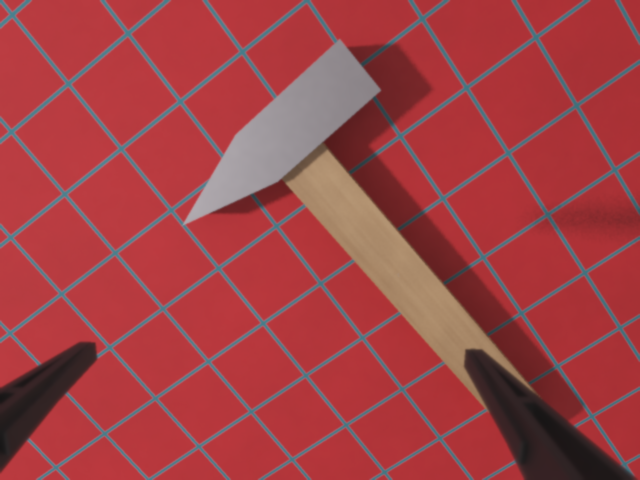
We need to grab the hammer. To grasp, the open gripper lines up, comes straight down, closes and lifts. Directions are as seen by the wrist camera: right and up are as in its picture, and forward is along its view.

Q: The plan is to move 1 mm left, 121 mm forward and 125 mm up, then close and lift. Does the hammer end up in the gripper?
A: No

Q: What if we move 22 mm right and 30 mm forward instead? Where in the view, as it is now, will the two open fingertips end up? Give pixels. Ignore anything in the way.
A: (211, 329) and (507, 335)
